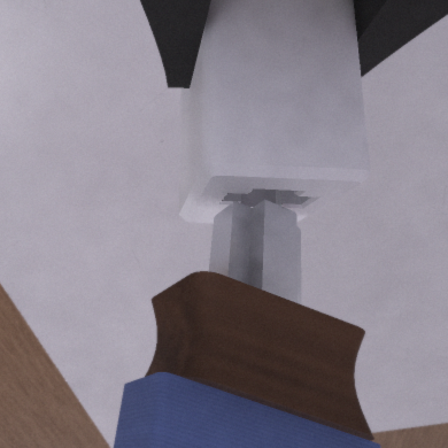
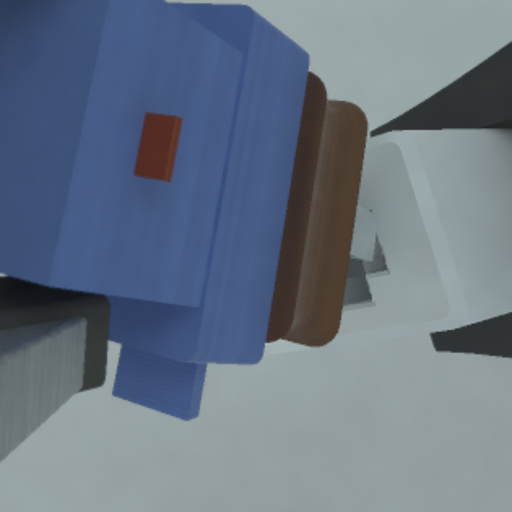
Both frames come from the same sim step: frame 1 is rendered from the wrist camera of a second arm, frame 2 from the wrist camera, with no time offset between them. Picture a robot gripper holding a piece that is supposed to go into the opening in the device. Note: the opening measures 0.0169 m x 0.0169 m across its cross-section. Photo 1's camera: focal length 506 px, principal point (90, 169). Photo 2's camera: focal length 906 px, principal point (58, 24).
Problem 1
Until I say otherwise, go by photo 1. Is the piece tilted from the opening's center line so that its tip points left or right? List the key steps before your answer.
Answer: Tip at (256, 220)
30 mm back along its center line: (250, 372)
If it were straight, that would be at (261, 380)
The difference has a component of 10.4 px left
At about 5.98 px/mm, that's 10.4 / 5.98 = 1.7 mm
Its rear end leans asin(1.7 / 30) = 3° that way, so its tip points right
Answer: Right
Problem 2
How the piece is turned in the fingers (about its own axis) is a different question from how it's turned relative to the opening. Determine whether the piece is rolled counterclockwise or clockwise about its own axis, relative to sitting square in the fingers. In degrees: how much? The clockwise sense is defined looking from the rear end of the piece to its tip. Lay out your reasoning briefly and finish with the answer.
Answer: Across its tip, its midline runs from (225, 207) to (287, 233)
Square in the fingers, that would run from (225, 207) to (287, 233)
So it's rolled about 0°
Answer: 0°
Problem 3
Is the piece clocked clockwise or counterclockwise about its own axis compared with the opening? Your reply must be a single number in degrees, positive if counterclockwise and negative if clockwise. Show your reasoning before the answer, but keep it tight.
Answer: Across its tip, its midline runs from (225, 207) to (287, 233)
Matched to the opening, that would run from (220, 213) to (293, 227)
So it's rolled about 21° clockwise
Answer: -21
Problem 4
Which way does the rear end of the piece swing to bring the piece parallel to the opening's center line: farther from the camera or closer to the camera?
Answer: Farther
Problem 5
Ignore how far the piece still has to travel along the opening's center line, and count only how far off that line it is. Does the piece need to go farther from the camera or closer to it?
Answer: Farther from the camera, by 4.6 mm.
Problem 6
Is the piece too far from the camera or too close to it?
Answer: Too close to the camera, by 4.6 mm.
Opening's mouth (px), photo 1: (266, 201)
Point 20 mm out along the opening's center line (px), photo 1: (270, 298)
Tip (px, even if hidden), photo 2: (327, 230)
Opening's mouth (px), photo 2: (332, 252)
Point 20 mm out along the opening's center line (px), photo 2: (253, 265)
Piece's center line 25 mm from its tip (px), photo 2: (265, 206)
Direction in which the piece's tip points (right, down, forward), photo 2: [0.57, 0.30, 0.77]
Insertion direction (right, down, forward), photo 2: [0.78, 0.06, 0.63]
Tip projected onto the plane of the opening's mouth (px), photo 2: (346, 227)
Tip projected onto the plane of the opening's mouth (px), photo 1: (256, 195)
